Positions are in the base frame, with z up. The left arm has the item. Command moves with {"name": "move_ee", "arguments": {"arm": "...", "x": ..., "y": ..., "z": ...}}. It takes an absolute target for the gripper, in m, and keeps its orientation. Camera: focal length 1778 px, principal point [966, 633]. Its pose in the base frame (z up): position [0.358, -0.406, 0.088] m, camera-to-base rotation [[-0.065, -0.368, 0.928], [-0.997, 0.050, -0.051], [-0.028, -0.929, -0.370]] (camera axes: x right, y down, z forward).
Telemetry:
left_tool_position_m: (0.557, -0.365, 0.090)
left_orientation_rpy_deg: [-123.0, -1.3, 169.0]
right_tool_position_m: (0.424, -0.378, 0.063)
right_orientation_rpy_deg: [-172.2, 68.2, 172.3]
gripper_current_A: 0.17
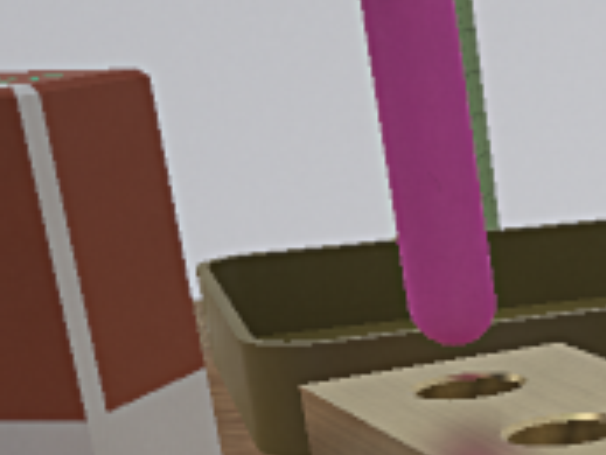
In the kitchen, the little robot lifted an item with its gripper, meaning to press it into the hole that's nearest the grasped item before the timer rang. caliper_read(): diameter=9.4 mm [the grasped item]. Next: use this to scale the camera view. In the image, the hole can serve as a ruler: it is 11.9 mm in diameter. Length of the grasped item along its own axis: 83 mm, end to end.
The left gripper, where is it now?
(0.557, -0.365, 0.090)

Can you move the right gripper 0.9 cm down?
{"name": "move_ee", "arguments": {"arm": "right", "x": 0.424, "y": -0.378, "z": 0.054}}
